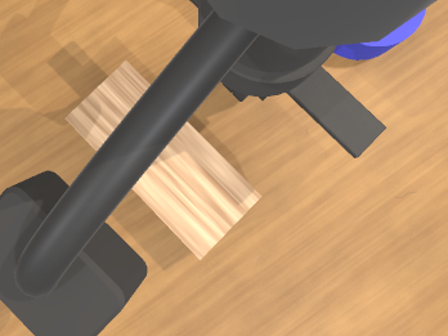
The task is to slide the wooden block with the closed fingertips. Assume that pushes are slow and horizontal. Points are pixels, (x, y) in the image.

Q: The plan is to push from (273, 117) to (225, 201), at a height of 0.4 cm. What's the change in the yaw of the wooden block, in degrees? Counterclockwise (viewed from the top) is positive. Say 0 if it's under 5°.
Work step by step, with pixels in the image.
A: In the image, it goes mostly down.
The center of mass is at (164, 157).
The push's line passes right of the center of mass.
Pushing down, right of the center of mass, turns it clockwise.
Answer: -19
